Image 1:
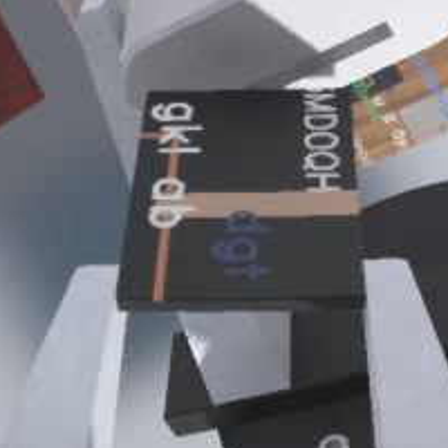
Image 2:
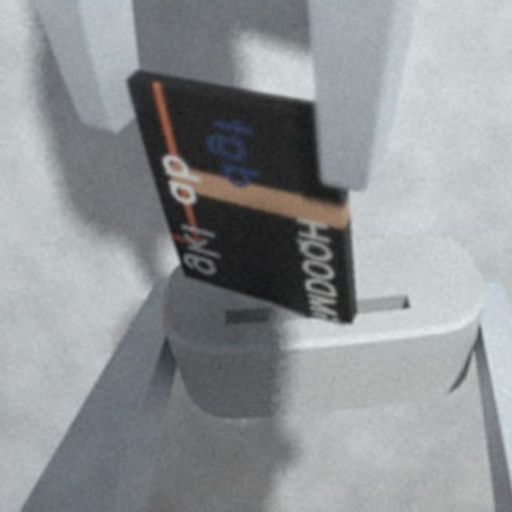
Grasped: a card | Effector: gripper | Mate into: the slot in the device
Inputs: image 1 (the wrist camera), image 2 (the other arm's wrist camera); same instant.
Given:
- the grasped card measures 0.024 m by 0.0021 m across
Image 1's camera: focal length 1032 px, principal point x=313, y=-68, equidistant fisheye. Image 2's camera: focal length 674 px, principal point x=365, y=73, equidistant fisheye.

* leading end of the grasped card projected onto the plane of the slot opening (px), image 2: x=268, y=305
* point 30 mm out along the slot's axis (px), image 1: x=317, y=254
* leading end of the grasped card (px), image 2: x=267, y=295
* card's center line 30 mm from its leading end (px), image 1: x=240, y=290
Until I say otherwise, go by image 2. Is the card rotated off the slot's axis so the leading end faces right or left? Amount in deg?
right, 3°
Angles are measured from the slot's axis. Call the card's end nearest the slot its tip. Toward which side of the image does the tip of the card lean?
Right
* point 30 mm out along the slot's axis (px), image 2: x=307, y=127
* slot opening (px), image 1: x=299, y=71
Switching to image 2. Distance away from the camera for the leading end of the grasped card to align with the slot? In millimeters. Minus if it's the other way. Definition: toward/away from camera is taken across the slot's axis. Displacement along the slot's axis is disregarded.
-1.5
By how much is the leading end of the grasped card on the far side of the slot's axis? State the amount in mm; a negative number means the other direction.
1.5
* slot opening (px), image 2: x=317, y=310
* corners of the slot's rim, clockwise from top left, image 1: x=207, y=104, x=386, y=21, x=394, y=35, x=217, y=117
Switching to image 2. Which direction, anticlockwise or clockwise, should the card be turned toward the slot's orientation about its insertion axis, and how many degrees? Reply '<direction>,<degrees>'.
anticlockwise,27
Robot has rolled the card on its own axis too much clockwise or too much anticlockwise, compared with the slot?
clockwise
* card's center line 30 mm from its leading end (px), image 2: x=228, y=107
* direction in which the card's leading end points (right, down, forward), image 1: [-0.02, -0.51, 0.86]
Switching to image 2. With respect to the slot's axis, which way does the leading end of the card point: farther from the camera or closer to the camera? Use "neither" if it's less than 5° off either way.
neither
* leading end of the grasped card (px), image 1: x=248, y=95
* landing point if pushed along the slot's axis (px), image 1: x=248, y=84
